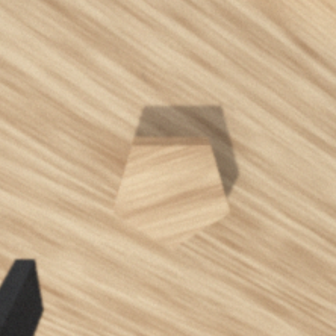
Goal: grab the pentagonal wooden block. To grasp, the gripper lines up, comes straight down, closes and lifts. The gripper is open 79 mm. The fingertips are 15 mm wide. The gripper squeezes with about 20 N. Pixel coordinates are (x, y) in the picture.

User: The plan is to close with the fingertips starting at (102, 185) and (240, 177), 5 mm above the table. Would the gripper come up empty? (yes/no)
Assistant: no
